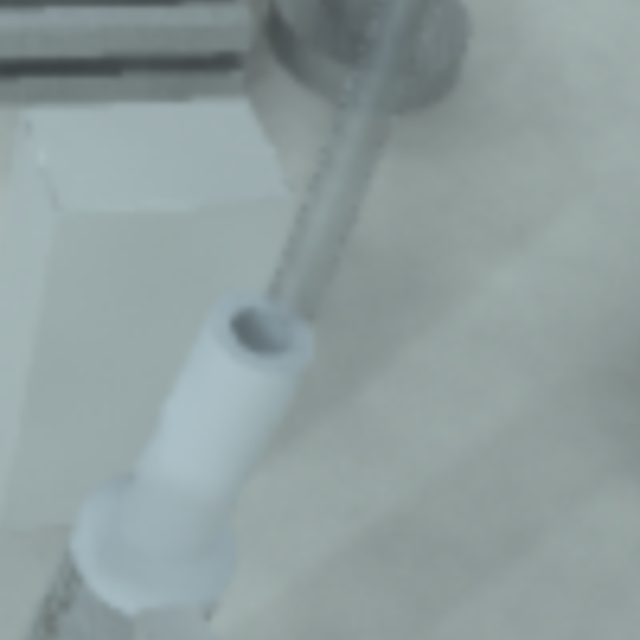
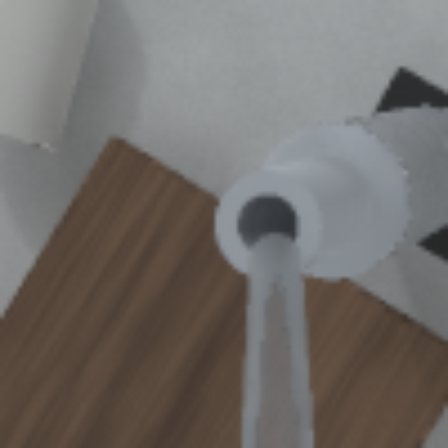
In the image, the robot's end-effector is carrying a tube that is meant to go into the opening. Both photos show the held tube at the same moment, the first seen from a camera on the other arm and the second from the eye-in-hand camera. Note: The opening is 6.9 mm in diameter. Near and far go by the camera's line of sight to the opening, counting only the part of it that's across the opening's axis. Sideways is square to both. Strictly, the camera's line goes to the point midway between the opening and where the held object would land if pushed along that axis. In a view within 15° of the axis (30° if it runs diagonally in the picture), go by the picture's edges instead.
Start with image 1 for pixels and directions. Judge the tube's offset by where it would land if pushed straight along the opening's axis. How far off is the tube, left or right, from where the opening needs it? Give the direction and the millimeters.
1.5 mm right
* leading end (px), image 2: [275, 258]
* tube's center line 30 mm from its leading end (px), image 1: [393, 46]
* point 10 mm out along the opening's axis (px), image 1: [294, 263]
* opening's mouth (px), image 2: [267, 225]
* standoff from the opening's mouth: 2.1 mm
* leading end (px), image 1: [290, 306]
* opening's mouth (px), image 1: [261, 332]
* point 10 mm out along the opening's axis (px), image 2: [246, 233]
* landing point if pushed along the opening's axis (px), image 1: [283, 320]
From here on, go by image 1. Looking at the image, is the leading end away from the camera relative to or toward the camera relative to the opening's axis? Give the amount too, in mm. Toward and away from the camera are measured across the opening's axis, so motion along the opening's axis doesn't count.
away, 3.3 mm
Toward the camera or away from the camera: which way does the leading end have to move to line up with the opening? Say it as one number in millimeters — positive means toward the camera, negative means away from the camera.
3.3
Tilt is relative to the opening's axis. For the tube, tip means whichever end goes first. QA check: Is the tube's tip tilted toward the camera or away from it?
The tip is tilted 15° toward the camera.
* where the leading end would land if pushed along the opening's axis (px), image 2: [279, 256]
